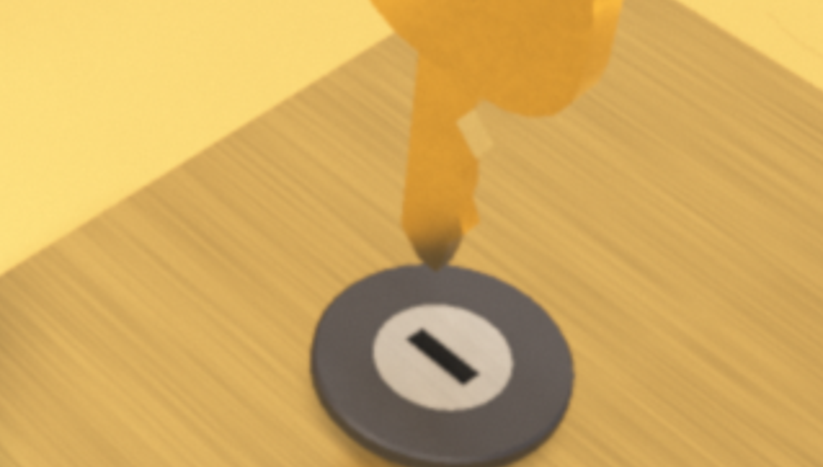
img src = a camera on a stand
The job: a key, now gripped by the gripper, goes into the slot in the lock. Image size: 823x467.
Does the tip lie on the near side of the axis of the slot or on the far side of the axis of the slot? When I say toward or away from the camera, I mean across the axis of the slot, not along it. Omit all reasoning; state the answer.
far side
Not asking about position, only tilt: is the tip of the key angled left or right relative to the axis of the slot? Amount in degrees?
right, 3 deg
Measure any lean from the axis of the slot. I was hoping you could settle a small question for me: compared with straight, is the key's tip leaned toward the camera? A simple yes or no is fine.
No
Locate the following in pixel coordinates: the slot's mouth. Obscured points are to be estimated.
(442, 356)
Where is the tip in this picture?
(435, 259)
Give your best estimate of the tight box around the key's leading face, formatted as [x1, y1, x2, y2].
[418, 246, 452, 272]
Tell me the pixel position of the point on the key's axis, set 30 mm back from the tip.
(461, 58)
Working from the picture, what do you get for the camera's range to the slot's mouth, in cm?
20.7 cm
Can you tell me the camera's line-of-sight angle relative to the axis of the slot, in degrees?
40 deg
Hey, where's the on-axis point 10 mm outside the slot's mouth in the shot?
(458, 292)
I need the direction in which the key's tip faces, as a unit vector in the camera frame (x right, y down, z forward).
[0.15, 0.53, 0.84]
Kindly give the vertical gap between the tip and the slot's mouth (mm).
10 mm
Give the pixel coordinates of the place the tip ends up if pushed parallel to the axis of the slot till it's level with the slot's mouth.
(420, 326)
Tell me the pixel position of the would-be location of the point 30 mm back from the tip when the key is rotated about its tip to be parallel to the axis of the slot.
(487, 28)
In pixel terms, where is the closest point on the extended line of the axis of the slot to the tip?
(458, 290)
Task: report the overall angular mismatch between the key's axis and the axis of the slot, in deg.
8 deg
